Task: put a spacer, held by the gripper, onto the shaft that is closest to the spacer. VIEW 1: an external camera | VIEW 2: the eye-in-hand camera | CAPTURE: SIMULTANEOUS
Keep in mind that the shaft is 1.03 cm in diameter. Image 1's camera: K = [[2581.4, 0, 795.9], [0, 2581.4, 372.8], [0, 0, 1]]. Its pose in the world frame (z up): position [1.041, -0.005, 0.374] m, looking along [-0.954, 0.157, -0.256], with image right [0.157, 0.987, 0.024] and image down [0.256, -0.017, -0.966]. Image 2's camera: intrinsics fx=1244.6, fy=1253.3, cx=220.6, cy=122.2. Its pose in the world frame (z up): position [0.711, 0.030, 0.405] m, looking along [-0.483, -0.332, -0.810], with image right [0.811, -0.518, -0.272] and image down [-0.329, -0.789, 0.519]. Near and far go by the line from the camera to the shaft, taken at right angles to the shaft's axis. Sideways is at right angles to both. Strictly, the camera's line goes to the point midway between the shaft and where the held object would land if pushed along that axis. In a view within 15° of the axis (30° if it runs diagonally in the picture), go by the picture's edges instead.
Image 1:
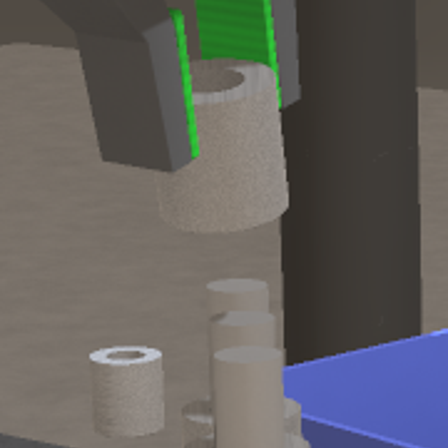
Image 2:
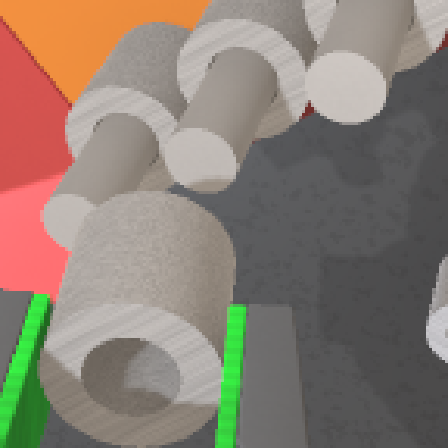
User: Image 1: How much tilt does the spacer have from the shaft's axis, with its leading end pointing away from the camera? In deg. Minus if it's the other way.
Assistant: 11
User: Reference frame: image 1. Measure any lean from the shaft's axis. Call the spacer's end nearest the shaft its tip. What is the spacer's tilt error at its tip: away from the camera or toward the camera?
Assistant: The tip is off by 11° away from the camera.
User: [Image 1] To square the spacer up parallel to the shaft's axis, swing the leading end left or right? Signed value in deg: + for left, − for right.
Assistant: 4
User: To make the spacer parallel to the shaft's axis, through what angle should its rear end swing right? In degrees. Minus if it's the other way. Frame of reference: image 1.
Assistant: 4
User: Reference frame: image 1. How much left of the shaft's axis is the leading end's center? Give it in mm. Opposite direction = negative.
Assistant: 2.1
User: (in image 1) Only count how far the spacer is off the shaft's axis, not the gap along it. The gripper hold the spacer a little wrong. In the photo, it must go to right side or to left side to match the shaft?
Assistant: Right side
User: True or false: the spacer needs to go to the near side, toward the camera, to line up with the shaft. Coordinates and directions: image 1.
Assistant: True
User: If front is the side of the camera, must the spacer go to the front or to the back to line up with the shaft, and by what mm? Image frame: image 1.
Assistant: To the front, 2.5 mm.
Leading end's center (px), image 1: (225, 209)
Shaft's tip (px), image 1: (242, 318)
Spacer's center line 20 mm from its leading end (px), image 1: (211, 92)
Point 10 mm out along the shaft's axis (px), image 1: (240, 257)
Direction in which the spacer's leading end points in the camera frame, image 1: [0.01, 0.89, 0.45]
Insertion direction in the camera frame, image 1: [-0.02, 0.97, 0.26]
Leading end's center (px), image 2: (154, 258)
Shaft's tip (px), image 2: (200, 161)
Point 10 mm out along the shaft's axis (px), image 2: (178, 204)
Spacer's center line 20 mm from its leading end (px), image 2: (133, 366)
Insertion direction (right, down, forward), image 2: [0.27, -0.52, 0.81]
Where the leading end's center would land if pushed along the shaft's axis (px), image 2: (194, 179)
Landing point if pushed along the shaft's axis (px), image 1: (228, 314)
